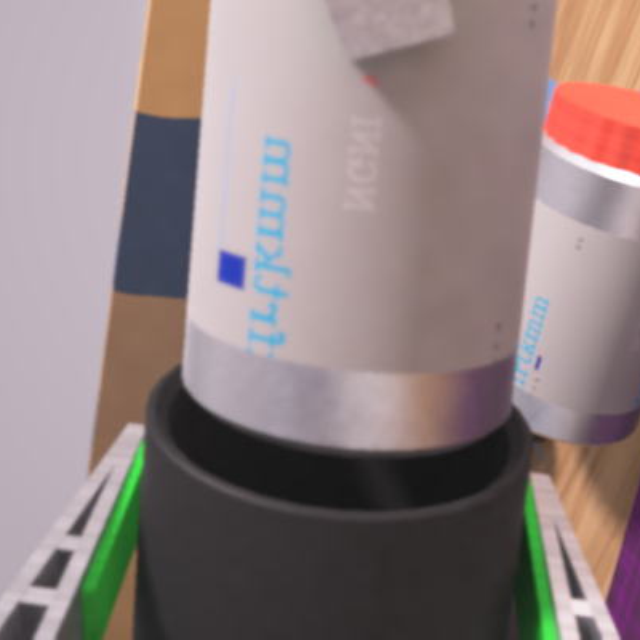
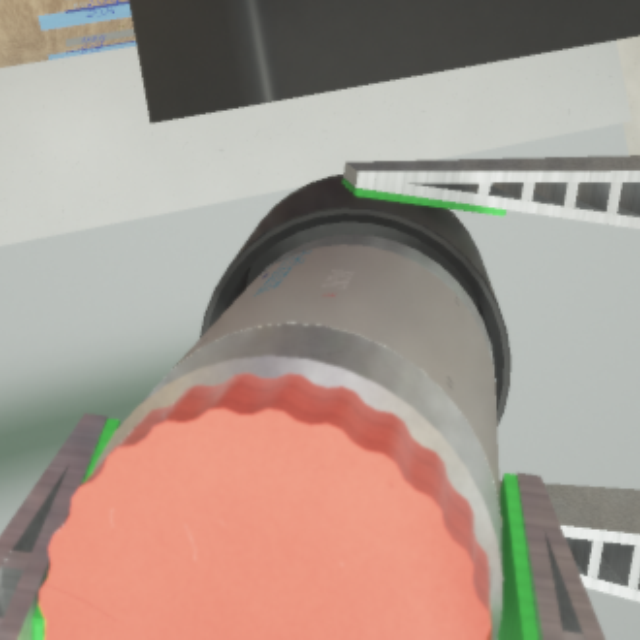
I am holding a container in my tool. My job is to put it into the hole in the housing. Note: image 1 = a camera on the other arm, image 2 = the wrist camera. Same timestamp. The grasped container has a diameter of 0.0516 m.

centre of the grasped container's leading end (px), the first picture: (346, 392)
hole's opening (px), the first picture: (340, 407)
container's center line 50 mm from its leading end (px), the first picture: (376, 76)
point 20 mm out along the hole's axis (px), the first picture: (352, 287)
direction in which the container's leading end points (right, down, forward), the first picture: [-0.09, 0.99, 0.09]
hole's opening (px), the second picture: (352, 362)
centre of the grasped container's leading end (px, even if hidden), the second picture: (358, 365)
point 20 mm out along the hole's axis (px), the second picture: (347, 397)
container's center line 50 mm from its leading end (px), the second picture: (319, 470)
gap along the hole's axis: 3 mm
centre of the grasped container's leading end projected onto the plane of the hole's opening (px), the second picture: (359, 360)
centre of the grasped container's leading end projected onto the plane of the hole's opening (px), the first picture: (344, 410)

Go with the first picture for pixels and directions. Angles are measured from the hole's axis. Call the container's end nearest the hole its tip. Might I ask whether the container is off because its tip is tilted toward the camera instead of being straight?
Yes

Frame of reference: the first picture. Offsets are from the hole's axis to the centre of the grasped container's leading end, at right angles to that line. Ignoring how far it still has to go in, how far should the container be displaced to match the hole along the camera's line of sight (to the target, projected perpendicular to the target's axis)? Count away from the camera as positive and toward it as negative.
+1 mm

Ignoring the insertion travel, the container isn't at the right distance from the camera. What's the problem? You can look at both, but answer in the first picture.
It's too close to the camera.

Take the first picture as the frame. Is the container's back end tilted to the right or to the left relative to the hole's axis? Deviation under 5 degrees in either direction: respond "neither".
neither
